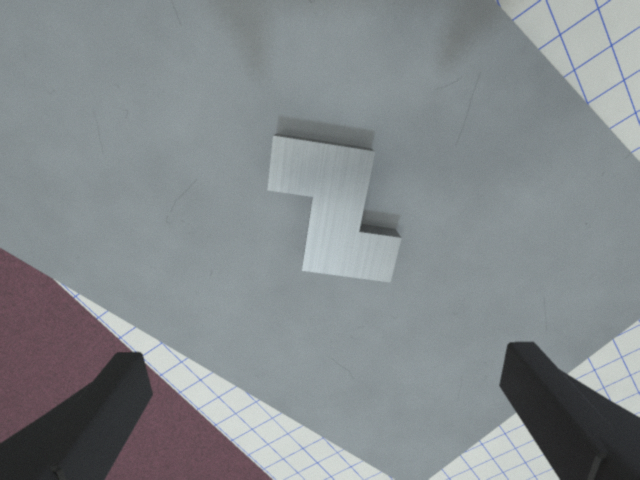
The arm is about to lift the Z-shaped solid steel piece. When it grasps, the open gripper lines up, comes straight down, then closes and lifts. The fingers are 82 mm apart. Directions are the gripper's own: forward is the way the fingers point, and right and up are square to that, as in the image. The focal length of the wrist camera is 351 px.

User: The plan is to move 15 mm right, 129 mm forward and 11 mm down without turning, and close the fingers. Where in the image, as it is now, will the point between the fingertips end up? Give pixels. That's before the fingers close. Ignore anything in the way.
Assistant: (346, 229)

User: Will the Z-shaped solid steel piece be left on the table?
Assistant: No

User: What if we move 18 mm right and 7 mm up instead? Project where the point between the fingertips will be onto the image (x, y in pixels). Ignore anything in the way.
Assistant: (406, 340)

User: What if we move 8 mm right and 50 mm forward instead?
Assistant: (343, 273)
